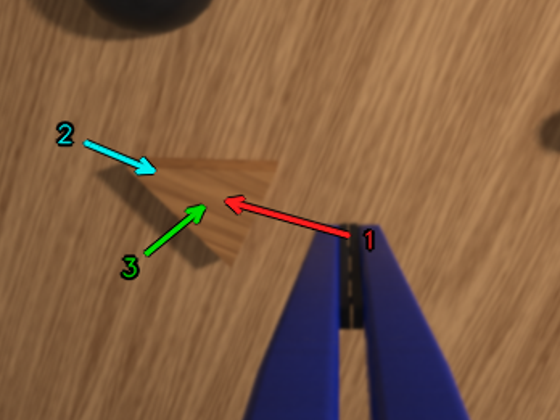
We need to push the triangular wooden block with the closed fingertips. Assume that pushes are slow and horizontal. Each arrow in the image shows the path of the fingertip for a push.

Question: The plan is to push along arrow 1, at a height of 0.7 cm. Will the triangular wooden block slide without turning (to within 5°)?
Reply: Yes.
